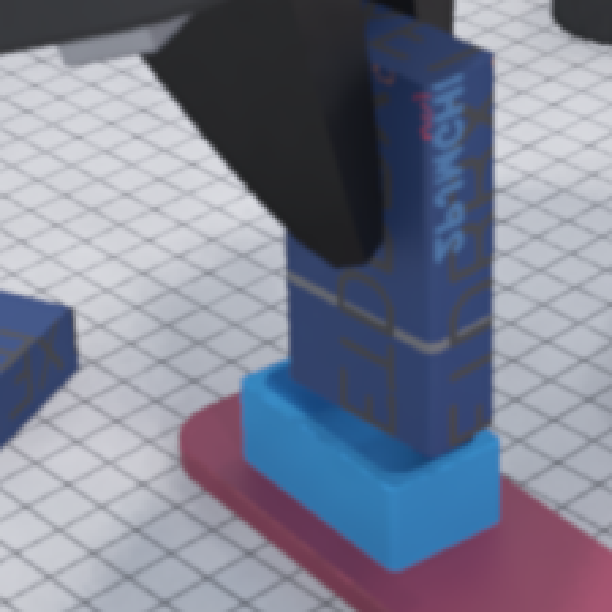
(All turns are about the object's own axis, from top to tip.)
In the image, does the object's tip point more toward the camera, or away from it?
away
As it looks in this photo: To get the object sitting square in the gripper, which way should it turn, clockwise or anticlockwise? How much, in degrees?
anticlockwise, 26.5°
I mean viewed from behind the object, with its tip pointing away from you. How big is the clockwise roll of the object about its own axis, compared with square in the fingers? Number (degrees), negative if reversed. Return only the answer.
+26.5
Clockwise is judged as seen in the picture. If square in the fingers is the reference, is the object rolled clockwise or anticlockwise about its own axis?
clockwise
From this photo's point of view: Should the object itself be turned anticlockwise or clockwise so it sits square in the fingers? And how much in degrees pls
anticlockwise, 26.5°
